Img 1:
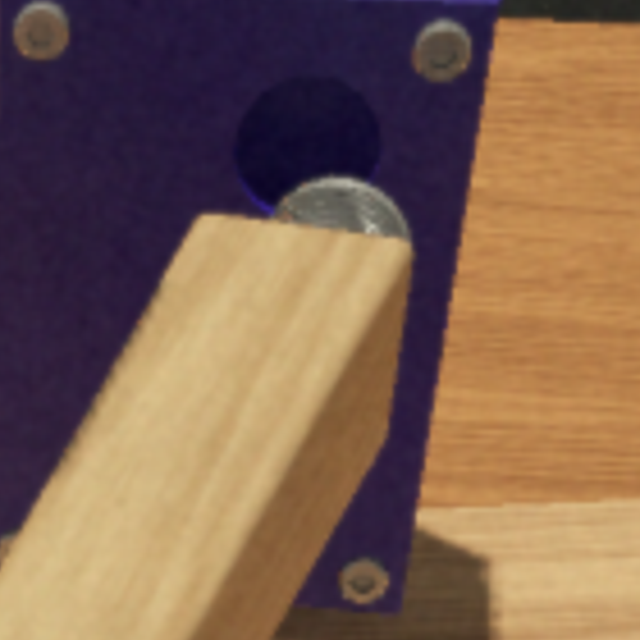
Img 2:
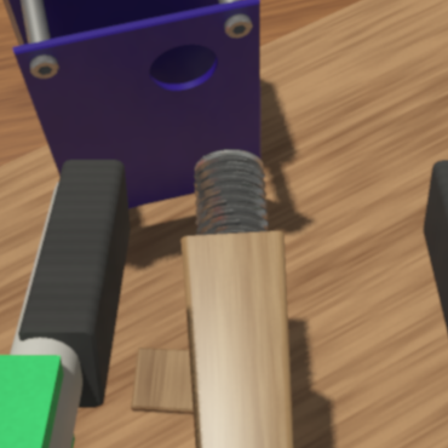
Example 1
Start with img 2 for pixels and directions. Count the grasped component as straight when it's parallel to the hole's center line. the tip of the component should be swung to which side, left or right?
left
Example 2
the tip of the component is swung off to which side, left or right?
right
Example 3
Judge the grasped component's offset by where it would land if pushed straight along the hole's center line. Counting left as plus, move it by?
3.8 mm
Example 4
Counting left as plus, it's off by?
-3.8 mm
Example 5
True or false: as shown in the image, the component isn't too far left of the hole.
True
